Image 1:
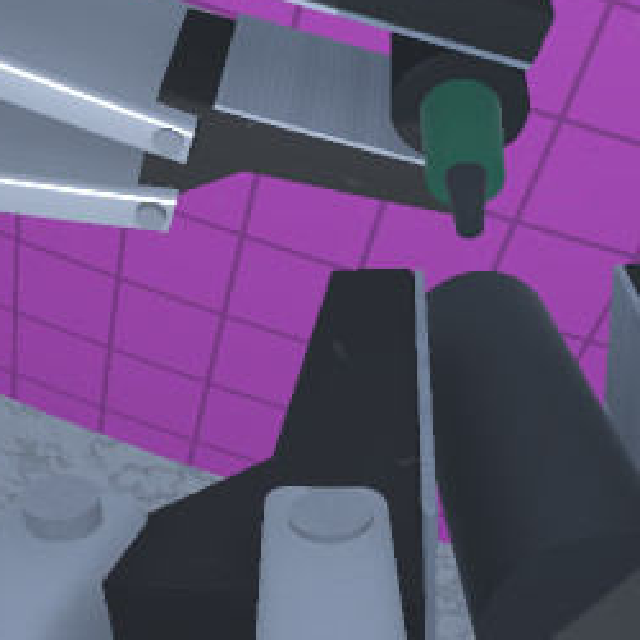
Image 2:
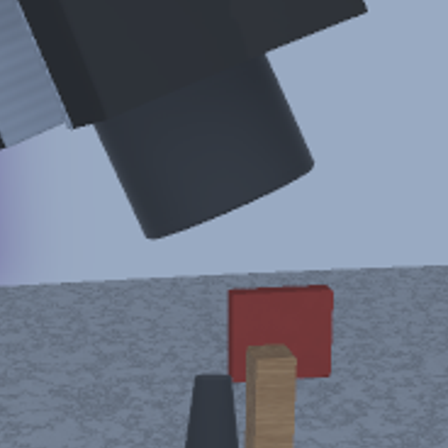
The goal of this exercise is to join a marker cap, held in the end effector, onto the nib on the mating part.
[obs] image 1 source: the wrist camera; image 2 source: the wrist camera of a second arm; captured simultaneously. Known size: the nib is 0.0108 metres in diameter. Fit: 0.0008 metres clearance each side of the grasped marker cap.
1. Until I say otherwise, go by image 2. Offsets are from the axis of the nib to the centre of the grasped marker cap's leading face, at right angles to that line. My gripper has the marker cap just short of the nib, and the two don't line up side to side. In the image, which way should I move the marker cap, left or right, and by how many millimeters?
Left, 1.4 mm

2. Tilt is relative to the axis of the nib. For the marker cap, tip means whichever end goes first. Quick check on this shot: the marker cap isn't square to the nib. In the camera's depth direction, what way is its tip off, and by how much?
Away from the camera, 6°

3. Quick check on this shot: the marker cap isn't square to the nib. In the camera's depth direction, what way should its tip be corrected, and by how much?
Toward the camera, 6°

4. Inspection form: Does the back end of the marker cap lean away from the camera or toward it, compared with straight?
The back end leans 6° toward the camera.

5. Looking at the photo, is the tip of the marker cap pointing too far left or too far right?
It's pointing too far right.

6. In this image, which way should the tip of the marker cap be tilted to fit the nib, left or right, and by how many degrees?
Left, 24 degrees

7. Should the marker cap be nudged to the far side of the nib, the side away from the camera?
No
